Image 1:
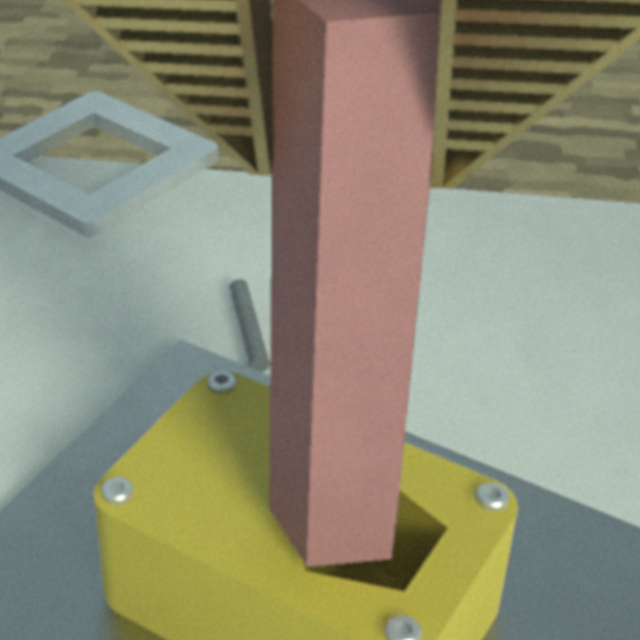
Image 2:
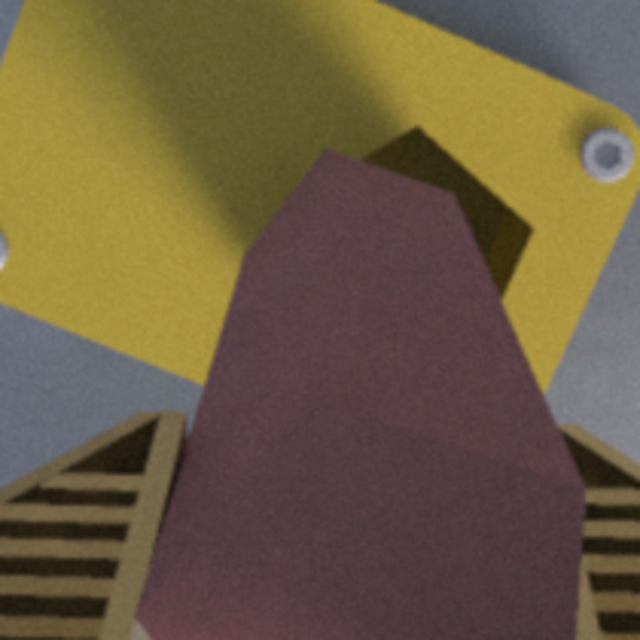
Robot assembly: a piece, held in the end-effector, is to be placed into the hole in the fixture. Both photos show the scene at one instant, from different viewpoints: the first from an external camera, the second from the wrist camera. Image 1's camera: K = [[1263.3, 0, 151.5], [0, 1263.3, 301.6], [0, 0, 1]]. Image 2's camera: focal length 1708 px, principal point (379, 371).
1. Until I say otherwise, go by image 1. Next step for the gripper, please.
Turn the piece 21° clockwise, as seen from its back end. Move the piece 6 mm right. Then guide it straight in.
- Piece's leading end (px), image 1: (337, 518)
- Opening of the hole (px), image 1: (366, 531)
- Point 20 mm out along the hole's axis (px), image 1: (372, 457)
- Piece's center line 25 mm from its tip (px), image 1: (343, 425)
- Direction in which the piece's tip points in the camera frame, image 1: [0.05, 0.78, 0.62]
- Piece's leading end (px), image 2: (358, 258)
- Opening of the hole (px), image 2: (404, 258)
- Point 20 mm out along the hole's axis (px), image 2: (412, 288)
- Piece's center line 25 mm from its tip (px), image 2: (360, 301)
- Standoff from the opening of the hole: 2 mm
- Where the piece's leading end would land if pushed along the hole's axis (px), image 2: (358, 255)
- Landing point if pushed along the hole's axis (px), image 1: (337, 526)
